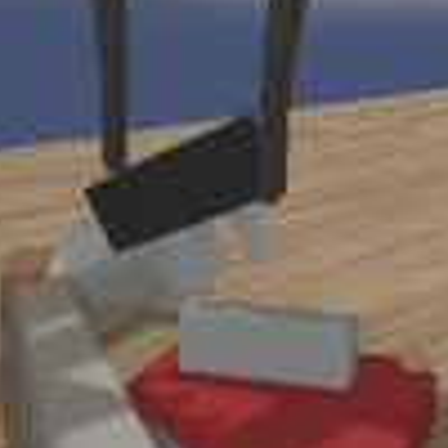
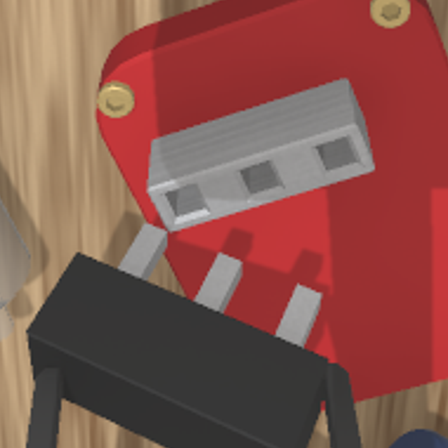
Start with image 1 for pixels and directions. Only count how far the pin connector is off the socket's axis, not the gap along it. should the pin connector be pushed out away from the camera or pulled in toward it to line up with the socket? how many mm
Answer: pushed out away from the camera, 4 mm
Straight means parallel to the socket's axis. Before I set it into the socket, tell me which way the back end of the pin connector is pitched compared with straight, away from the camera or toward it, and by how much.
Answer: Away from the camera by 6°
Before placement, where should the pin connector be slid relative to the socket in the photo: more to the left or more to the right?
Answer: It should be slid more to the right.
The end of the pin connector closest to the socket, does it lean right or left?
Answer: It leans right.
